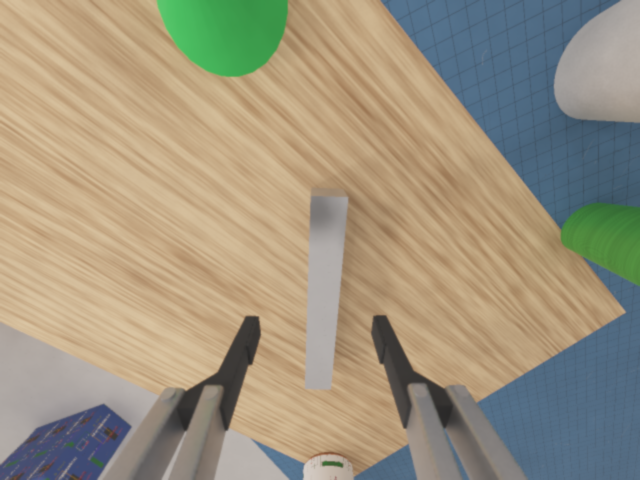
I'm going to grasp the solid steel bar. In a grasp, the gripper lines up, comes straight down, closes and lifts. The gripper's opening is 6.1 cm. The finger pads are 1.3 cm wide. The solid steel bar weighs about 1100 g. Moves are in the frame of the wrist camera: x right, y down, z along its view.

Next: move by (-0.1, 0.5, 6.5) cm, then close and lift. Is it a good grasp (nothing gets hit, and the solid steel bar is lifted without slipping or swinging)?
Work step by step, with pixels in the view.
Open fingertips: (278, 301) and (352, 301)
Their height above the table: 2.3 cm
Way in: clear.
The fingers overlap it by 0.9 cm from their tips.
Width at the pads: 2.5 cm
Once gripped, the pads press on it head-on.
Weight: about 1100 g
Center of mass: (322, 298), 0.2 cm horizontally from the middle of where it's gripped
The pads can hold that.
Answer: Yes

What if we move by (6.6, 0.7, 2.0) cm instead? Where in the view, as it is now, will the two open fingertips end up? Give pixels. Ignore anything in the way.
(373, 325) and (469, 324)

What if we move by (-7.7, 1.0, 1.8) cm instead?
(143, 330) and (242, 329)

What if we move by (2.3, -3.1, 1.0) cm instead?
(304, 266) and (407, 266)

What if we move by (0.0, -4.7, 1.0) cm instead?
(264, 239) and (367, 239)

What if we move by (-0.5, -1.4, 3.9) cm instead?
(267, 285) and (352, 285)

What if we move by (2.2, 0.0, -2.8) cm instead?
(295, 349) and (437, 348)

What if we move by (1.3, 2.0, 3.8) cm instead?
(292, 333) and (378, 333)

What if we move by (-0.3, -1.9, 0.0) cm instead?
(255, 291) and (366, 290)
